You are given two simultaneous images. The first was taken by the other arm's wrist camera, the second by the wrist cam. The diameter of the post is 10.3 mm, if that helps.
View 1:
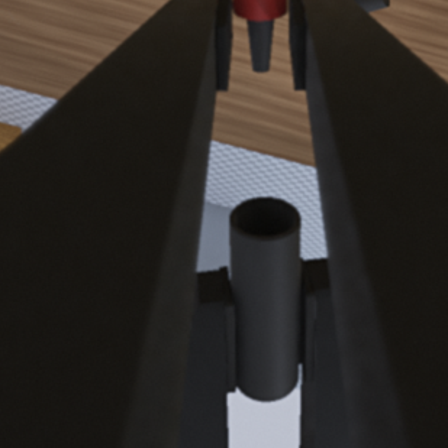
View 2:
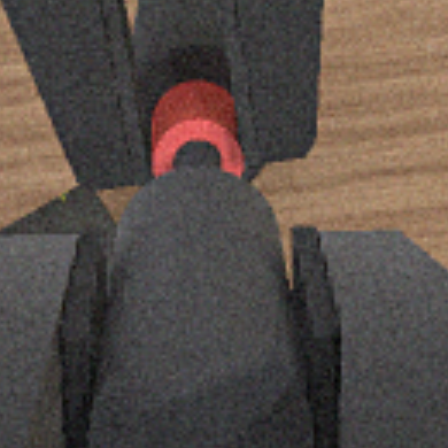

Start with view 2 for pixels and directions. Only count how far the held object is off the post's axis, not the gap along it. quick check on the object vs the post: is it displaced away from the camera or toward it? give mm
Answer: toward the camera, 3.7 mm
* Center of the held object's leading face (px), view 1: (265, 216)
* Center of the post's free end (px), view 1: (260, 69)
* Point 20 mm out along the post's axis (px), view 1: (261, 169)
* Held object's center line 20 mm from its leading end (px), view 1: (265, 306)
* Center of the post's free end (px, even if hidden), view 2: (198, 192)
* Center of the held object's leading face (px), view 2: (198, 245)
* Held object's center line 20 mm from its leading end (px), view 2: (199, 336)
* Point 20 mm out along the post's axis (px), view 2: (199, 258)
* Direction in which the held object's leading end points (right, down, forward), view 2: [0.01, -0.31, 0.95]
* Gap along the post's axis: 27.6 mm
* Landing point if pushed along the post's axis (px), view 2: (197, 155)
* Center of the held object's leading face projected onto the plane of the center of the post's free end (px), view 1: (263, 78)
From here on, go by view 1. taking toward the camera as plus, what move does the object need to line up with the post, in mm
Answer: -3.7 mm
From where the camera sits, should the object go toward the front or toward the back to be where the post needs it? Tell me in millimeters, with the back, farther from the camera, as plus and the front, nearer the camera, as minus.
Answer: +3.7 mm
